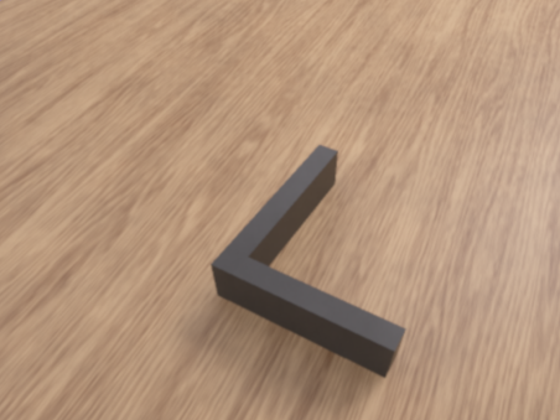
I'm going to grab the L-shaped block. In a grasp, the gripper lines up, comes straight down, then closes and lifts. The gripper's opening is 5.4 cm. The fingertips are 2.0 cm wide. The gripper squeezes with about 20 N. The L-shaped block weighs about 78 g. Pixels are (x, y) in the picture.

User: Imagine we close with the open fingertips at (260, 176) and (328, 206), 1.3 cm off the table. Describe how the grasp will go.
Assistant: It's held firmly, and lifts cleanly.
